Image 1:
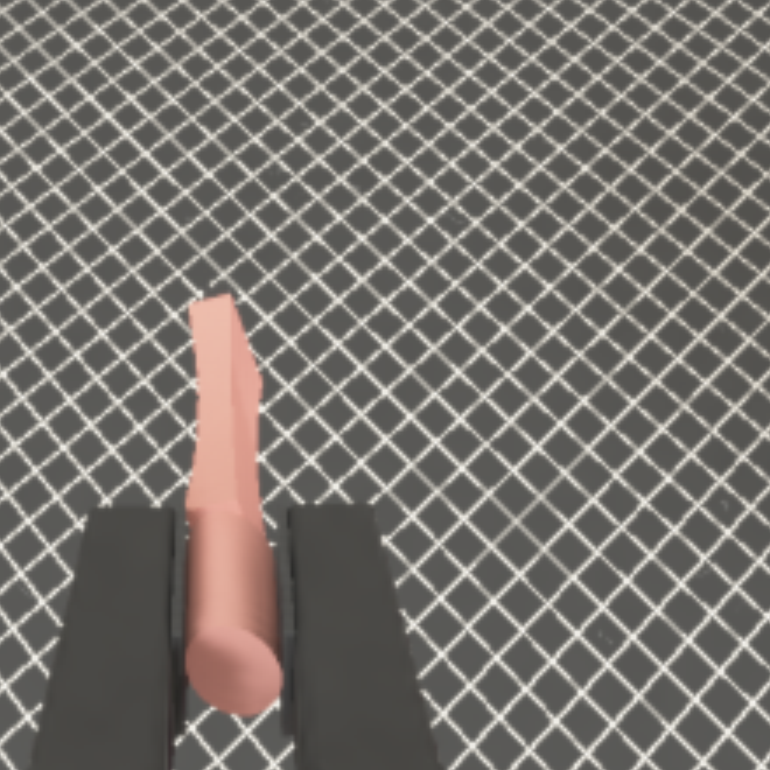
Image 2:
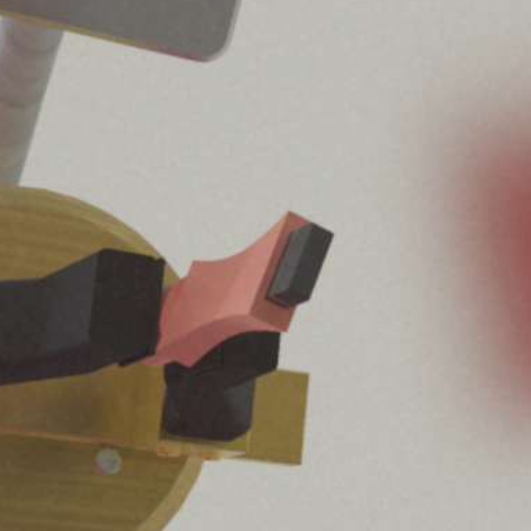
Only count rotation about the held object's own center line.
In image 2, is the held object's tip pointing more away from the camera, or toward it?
toward
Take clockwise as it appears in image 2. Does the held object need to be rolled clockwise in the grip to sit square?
no
